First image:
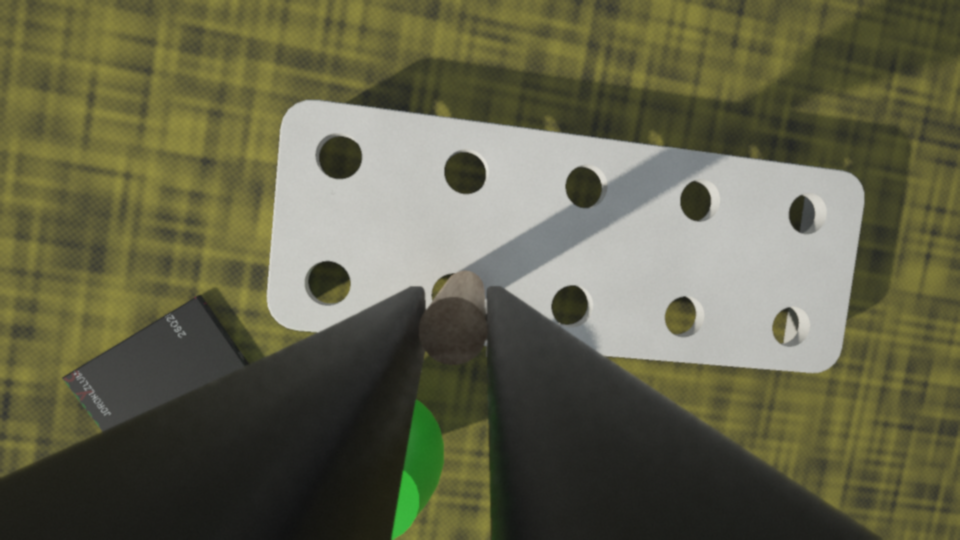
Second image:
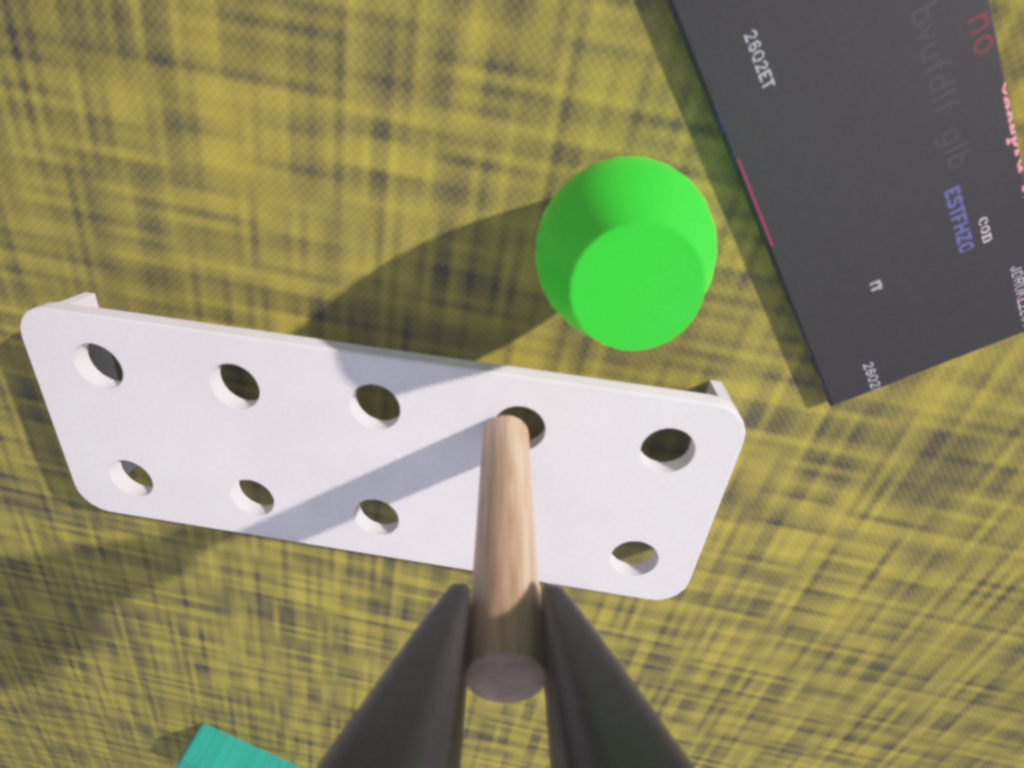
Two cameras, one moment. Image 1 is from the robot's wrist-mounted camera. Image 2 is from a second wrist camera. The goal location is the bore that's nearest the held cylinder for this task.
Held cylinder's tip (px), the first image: (464, 289)
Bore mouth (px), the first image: (453, 295)
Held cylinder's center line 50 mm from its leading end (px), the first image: (457, 316)
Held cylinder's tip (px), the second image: (505, 435)
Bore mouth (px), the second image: (519, 428)
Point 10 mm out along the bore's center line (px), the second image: (515, 450)
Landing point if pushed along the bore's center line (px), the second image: (505, 433)
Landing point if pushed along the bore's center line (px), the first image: (464, 289)
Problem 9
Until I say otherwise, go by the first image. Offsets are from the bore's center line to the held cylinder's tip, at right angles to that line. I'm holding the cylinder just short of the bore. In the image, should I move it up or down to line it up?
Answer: down
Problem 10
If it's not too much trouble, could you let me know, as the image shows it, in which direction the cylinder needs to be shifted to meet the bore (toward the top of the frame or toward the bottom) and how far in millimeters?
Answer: Toward the bottom of the frame, 2 mm
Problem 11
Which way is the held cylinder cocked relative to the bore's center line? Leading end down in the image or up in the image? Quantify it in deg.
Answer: 0°
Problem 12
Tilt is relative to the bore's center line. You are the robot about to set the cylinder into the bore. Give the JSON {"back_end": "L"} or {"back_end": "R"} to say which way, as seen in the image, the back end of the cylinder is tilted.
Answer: {"back_end": "L"}
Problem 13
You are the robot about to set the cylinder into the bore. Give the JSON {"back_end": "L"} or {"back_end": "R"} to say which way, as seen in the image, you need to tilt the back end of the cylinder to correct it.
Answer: {"back_end": "R"}
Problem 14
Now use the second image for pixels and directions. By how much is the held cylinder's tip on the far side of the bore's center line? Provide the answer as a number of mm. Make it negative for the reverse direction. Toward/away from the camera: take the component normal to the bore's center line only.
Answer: +2
